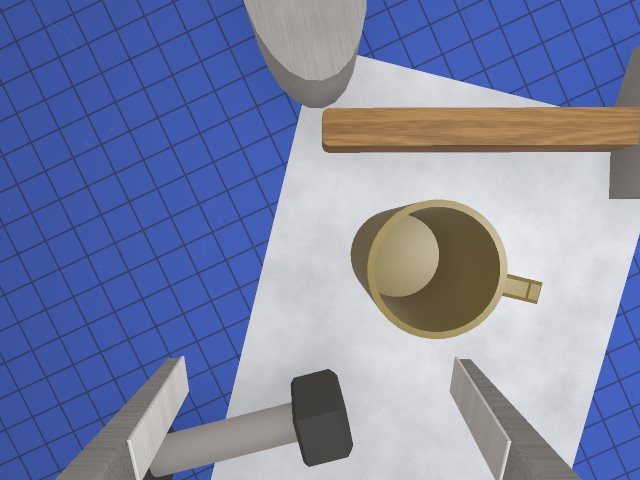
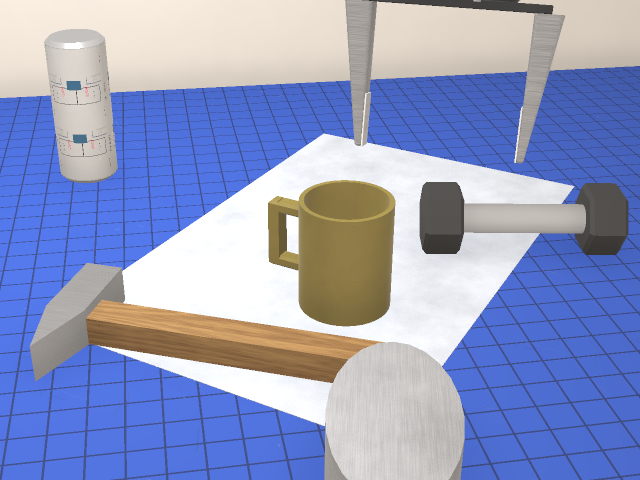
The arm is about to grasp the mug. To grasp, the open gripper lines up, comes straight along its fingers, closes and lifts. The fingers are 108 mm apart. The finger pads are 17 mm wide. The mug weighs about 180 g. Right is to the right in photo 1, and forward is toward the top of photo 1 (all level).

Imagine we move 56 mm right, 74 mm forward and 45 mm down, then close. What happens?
It slips out as the fingers close.

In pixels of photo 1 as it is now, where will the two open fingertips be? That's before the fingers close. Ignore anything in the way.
[323, 200] and [523, 201]
